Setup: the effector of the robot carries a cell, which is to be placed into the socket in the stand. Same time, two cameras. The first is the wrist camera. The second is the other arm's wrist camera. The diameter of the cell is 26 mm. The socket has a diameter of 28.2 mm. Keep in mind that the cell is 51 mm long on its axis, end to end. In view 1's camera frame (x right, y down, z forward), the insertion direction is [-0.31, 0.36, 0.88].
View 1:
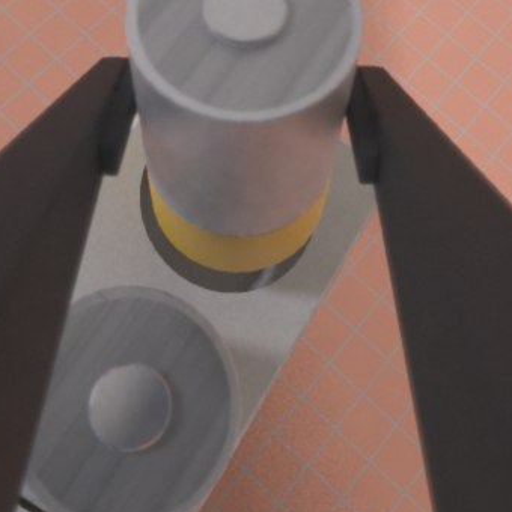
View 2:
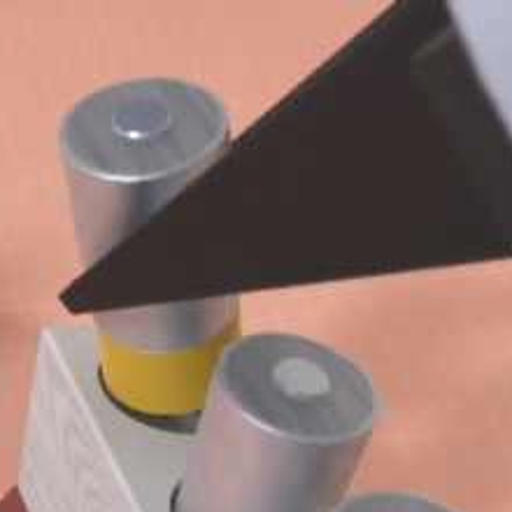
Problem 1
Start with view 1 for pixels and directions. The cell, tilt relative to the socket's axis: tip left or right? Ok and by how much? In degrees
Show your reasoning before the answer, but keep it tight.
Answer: Tip at [238, 187]
50 mm back along its center line: [245, 12]
If it were straight, that would be at [371, 92]
The difference has a component of 118.1 px left
At about 8.8 px/mm, that's 118.1 / 8.8 = 13.4 mm
Its tail end leans asin(13.4 / 50) = 16° that way, so its tip points right
=> Right, 16°
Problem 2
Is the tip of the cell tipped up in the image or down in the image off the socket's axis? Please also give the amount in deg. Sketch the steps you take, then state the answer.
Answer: Tip at [238, 187]
50 mm back along its center line: [245, 12]
If it were straight, that would be at [371, 92]
The difference has a component of 74.3 px up in the image
At about 8.78 px/mm, that's 74.3 / 8.78 = 8.5 mm
Its tail end leans asin(8.5 / 50) = 10° that way, so its tip points down in the image
=> Down, 10°
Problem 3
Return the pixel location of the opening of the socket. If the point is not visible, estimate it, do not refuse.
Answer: [230, 198]
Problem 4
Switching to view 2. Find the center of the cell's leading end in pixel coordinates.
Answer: [173, 364]
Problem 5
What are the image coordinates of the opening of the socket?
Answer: [172, 383]
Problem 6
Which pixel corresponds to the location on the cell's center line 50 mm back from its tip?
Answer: [142, 123]
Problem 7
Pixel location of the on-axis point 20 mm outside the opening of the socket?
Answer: [195, 294]
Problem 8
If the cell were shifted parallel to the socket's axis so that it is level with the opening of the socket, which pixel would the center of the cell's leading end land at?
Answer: [168, 381]
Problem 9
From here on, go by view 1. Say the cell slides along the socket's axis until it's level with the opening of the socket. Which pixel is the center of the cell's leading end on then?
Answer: [231, 192]
